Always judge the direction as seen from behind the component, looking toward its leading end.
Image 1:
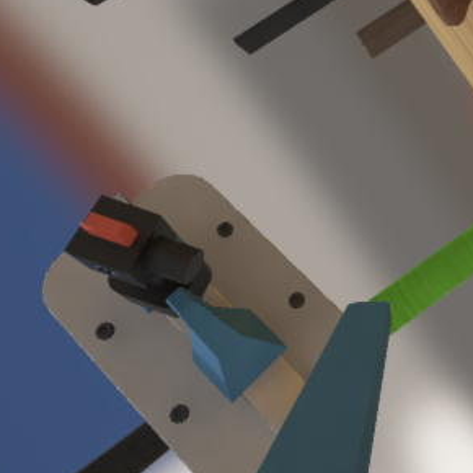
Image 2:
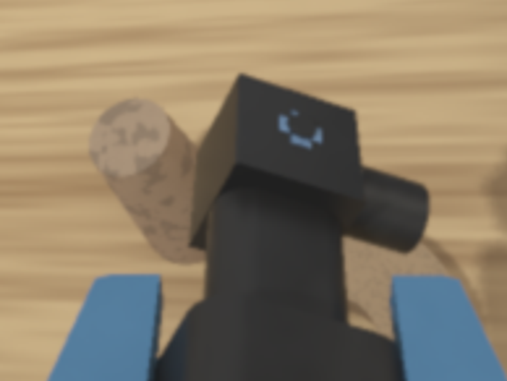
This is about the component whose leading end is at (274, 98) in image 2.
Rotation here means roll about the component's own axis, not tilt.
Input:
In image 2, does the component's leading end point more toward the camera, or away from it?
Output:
Away

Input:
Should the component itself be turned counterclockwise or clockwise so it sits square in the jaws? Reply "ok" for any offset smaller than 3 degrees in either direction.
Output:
Counterclockwise

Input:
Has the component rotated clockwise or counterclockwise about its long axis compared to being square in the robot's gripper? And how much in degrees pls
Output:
23.5 degrees clockwise
